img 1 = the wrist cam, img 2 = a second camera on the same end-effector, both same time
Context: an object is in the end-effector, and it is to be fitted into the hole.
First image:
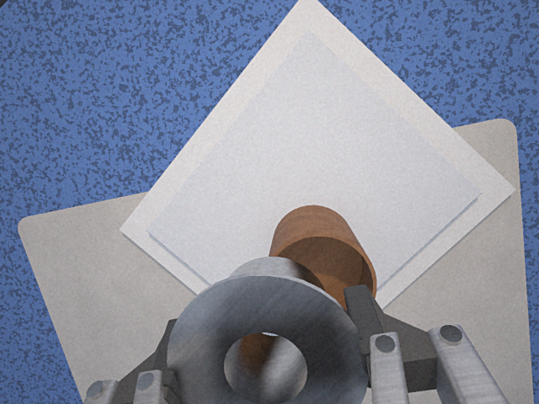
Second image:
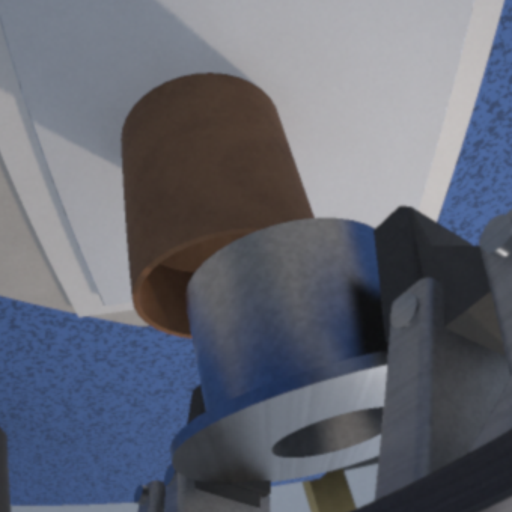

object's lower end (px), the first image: (273, 308)
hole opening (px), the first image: (319, 286)
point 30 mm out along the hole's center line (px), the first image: (326, 335)
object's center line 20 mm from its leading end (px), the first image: (268, 344)
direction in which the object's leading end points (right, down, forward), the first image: [0.09, -0.20, 0.98]
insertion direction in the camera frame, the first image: [0.09, -0.20, 0.98]
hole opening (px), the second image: (233, 291)
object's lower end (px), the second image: (291, 285)
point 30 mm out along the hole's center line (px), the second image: (265, 420)
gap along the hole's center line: 9.9 mm
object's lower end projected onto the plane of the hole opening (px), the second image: (279, 244)
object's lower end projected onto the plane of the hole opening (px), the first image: (275, 294)

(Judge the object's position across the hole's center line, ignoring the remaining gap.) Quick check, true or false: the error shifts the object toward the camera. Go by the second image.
True

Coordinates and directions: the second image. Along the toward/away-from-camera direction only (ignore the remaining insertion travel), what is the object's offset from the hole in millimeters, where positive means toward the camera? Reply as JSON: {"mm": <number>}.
{"mm": 13.2}
